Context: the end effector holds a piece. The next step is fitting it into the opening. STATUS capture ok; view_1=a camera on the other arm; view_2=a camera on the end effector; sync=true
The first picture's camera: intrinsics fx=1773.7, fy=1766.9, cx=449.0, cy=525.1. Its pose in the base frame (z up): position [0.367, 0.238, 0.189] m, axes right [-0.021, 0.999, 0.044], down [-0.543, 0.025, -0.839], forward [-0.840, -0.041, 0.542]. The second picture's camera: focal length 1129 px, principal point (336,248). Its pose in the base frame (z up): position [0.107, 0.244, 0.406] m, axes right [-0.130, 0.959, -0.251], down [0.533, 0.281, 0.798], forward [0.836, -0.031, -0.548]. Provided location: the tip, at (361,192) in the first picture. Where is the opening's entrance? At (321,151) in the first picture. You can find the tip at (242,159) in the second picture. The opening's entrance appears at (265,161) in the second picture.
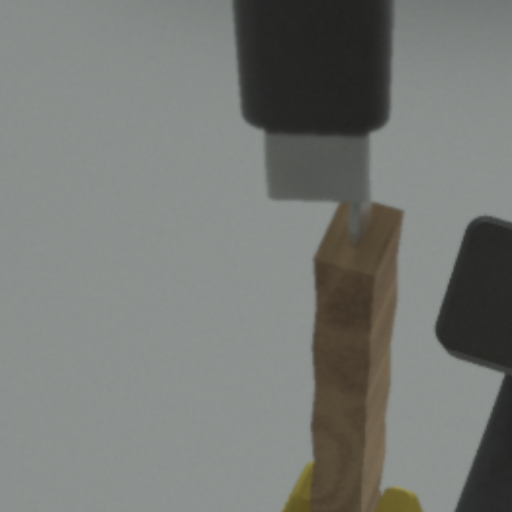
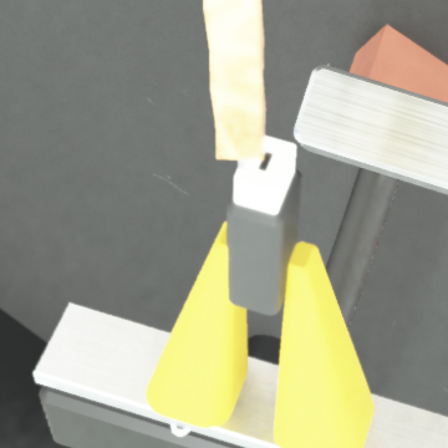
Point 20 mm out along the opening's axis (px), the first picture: (325,313)
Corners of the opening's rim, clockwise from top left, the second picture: (265,151), (273,153), (265,172), (257,169)
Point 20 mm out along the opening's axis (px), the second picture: (268,84)
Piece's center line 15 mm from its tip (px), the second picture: (239,91)
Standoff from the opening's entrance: 24.7 mm
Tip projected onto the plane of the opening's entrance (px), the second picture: (242,252)
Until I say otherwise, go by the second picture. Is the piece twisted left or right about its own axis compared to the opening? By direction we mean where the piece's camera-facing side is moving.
Right
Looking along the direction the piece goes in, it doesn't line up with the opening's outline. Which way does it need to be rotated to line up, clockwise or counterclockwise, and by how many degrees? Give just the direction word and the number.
clockwise 16.7
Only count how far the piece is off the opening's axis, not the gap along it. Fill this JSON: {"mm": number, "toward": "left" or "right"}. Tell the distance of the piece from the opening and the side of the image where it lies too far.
{"mm": 3.6, "toward": "left"}
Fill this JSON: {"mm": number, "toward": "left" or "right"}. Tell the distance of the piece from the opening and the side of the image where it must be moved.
{"mm": 3.6, "toward": "right"}
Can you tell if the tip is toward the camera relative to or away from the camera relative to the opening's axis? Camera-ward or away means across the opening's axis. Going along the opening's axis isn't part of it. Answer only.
Toward
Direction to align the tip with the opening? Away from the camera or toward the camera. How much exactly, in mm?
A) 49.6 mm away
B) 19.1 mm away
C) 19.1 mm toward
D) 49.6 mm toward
B
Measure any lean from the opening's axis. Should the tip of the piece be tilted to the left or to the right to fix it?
The tip should be tilted to the left.
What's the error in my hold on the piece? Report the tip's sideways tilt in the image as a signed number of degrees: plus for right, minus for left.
2.0°
